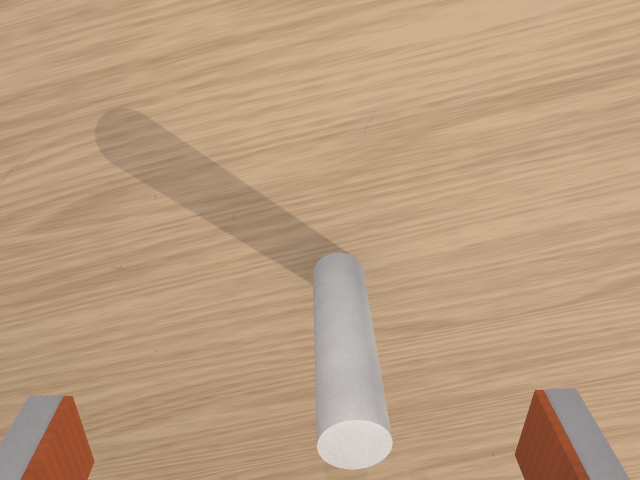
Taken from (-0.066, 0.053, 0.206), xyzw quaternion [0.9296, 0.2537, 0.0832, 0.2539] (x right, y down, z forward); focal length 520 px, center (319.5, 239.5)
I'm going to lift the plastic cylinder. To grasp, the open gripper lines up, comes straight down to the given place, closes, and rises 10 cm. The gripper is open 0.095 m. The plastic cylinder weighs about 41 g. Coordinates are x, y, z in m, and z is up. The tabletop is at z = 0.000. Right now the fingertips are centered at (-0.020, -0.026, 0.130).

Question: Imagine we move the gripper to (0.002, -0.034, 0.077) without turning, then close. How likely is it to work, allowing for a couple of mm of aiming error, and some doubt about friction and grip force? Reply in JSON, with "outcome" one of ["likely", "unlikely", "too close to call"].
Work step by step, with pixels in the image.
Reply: Open fingertips: (203, 329) and (497, 326)
Their height above the table: 0.077 m
Way in: clear.
Between the pads: nothing. They close 0.010 m to the side of it.
Answer: {"outcome": "unlikely"}
